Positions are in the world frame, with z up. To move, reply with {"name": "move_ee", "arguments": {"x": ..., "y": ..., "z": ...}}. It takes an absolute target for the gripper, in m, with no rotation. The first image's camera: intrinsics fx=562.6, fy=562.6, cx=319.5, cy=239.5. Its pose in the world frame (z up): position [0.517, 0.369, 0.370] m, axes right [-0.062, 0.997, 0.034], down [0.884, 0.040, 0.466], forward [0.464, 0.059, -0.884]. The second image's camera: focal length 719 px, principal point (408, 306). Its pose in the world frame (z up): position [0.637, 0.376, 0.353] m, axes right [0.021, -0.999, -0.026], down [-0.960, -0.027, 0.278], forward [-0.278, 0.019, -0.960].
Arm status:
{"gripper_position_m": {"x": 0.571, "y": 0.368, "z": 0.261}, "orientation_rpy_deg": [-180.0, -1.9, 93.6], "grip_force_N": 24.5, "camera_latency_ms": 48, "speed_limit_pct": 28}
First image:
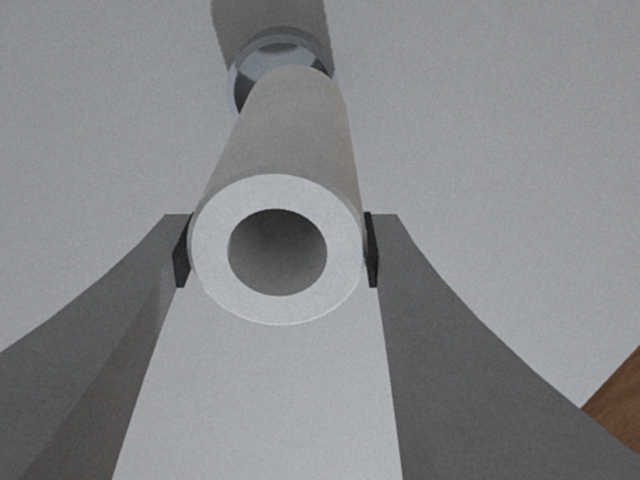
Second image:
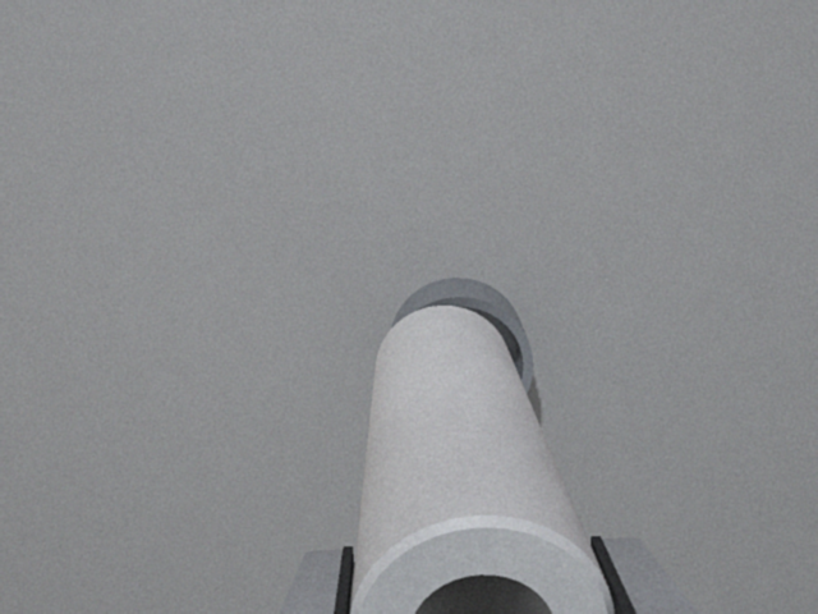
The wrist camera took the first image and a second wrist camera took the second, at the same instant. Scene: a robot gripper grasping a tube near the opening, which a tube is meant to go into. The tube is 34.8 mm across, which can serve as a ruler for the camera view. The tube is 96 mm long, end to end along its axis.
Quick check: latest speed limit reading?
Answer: 28%

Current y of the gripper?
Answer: 0.368

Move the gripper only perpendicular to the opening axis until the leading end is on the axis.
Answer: {"name": "move_ee", "arguments": {"x": 0.567, "y": 0.363, "z": 0.261}}
